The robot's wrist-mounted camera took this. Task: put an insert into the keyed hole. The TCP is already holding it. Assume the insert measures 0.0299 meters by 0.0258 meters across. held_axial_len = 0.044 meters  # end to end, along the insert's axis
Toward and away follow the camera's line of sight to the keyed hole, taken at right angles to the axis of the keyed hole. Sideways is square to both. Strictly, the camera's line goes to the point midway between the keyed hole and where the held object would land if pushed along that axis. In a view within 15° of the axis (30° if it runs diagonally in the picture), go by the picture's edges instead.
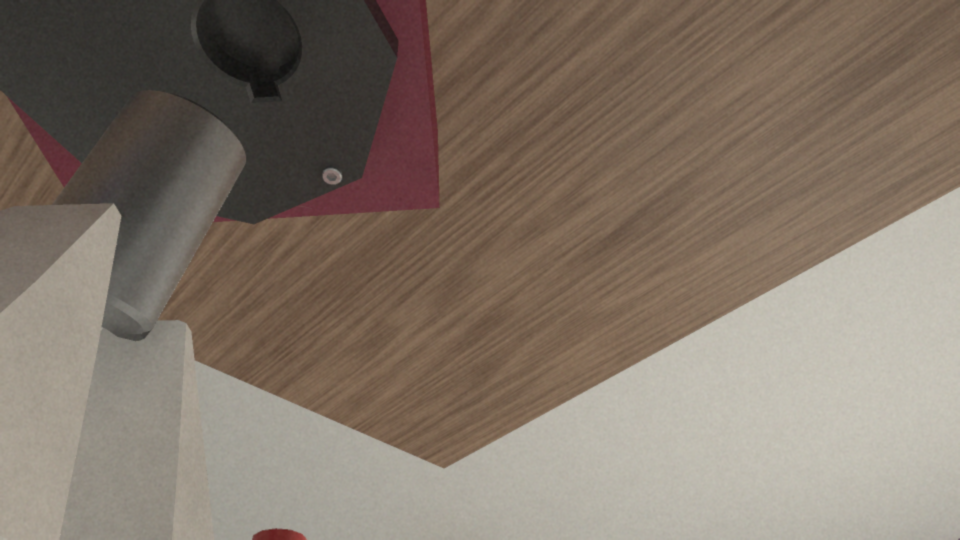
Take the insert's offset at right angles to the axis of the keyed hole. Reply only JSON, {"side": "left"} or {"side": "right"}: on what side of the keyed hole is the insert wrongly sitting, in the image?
{"side": "left"}
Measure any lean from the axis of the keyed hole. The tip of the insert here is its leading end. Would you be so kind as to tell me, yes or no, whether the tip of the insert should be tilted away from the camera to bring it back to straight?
Yes
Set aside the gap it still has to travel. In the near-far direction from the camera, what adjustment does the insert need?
Move it nearer the camera.
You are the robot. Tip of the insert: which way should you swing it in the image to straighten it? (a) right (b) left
b
